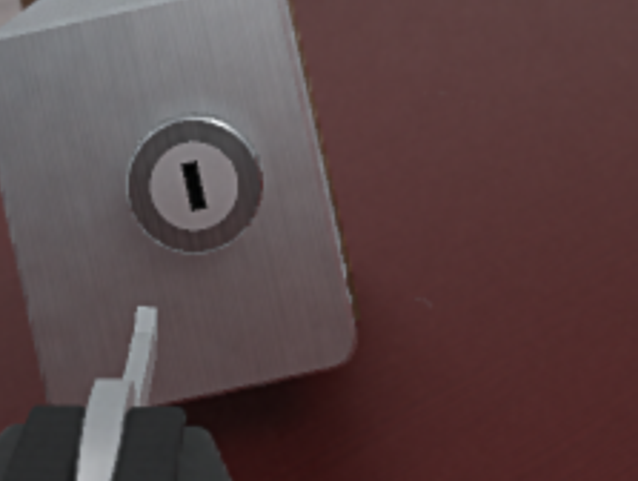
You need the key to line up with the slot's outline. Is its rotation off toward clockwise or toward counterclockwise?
It's off toward clockwise.

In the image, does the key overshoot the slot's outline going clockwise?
Yes.

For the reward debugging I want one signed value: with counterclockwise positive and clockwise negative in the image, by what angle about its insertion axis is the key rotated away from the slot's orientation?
-13°

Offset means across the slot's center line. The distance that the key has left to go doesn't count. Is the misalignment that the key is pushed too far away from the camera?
Yes

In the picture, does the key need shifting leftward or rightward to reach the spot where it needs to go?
It needs shifting rightward.
